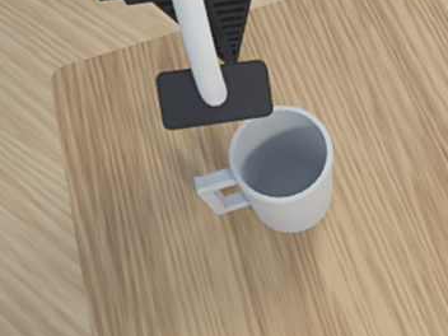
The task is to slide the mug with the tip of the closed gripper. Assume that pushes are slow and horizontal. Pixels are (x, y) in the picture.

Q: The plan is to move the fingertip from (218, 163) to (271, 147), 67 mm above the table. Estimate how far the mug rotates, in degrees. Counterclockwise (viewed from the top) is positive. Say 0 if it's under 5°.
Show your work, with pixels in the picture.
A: In the picture, it goes mostly right.
The center of mass is at (279, 179). Projected to the push's height, it's at (276, 170).
The push's line passes above the center of mass.
Pushing right, above the center of mass, turns it clockwise.
Answer: -31
